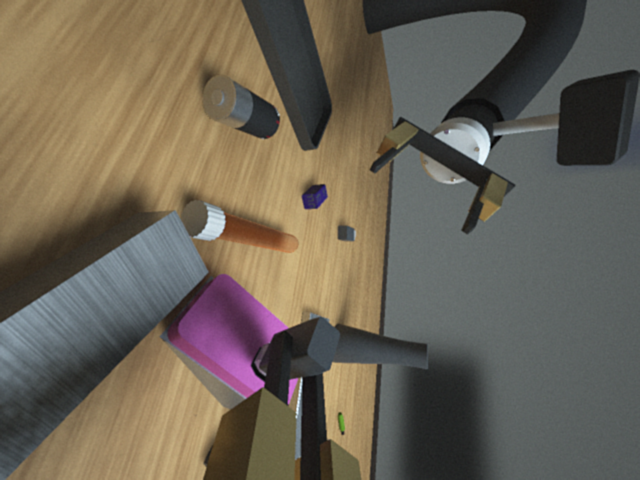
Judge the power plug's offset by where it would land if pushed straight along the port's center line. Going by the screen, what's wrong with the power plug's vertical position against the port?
It's high
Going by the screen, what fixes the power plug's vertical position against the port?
Bring it lower
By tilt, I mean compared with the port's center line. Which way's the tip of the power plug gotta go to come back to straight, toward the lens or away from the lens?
Toward
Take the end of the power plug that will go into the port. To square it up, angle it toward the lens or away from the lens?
Toward the lens
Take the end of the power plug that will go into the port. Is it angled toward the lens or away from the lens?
Away from the lens
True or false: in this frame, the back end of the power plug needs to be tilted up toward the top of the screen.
False
